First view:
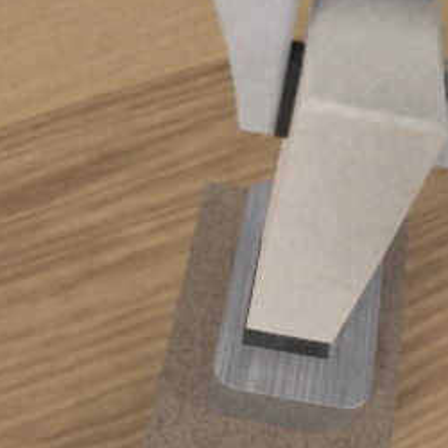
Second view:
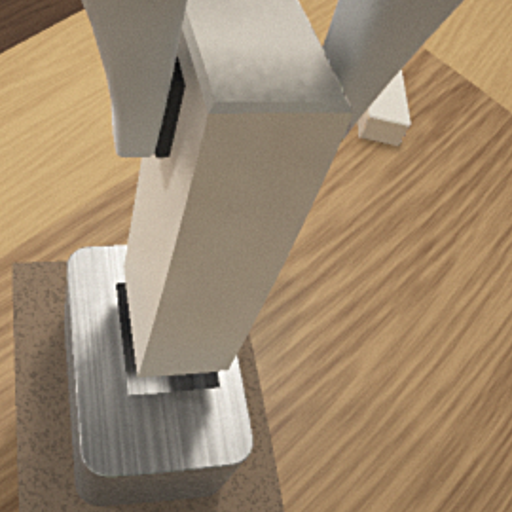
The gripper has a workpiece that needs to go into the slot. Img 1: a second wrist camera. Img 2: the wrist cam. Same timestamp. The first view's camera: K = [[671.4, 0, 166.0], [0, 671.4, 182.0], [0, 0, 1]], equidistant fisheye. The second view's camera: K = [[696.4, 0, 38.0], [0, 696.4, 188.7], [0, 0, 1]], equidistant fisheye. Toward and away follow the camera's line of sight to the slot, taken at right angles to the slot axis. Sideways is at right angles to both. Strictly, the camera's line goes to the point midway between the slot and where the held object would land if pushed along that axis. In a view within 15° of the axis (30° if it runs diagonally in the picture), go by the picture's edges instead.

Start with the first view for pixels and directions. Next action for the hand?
It's lined up and straight, so guide it straight in.
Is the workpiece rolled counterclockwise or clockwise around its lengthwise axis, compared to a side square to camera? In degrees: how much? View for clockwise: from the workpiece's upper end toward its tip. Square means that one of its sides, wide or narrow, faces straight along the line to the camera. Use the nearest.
10.8° counterclockwise
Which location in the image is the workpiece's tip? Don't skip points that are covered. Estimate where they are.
(296, 282)
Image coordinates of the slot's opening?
(293, 297)
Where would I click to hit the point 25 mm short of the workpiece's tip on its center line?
(316, 229)
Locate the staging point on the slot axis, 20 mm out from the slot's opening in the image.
(307, 259)
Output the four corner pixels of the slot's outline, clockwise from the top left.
(261, 238), (341, 253), (328, 359), (241, 344)
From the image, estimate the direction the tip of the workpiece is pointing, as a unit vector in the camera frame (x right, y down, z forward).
[0.01, 0.55, 0.84]
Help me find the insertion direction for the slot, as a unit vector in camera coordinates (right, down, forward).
[0.01, 0.55, 0.84]
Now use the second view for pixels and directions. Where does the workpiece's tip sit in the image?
(173, 319)
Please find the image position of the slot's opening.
(166, 334)
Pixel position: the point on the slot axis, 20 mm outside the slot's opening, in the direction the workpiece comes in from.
(181, 288)
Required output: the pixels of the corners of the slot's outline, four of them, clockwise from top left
(115, 283), (199, 278), (220, 387), (128, 395)
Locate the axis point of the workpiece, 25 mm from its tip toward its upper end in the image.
(194, 255)
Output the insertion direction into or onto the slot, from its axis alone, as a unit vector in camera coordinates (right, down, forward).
[0.00, 0.63, 0.77]
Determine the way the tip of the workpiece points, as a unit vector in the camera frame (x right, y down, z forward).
[0.00, 0.63, 0.77]
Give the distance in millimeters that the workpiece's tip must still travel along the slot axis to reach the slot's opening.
7 mm
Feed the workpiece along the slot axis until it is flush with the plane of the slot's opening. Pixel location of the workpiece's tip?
(168, 334)
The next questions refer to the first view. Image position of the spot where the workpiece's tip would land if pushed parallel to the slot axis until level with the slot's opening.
(292, 295)
